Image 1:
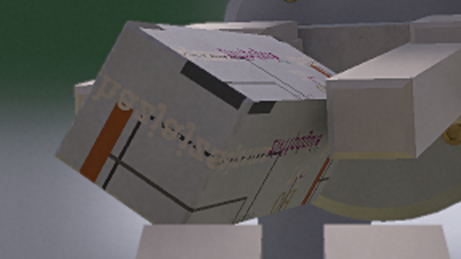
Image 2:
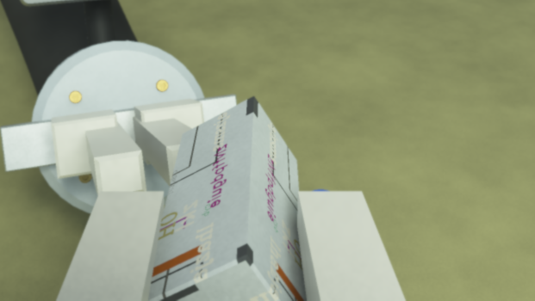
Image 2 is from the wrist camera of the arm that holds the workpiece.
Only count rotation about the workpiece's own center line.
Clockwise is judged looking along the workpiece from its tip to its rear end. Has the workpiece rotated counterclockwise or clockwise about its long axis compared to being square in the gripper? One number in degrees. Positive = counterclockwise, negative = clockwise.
-32
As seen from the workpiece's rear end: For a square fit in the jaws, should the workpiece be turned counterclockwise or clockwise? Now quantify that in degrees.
32° clockwise
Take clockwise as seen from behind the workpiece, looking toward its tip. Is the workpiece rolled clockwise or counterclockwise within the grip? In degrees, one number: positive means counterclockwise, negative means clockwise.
32
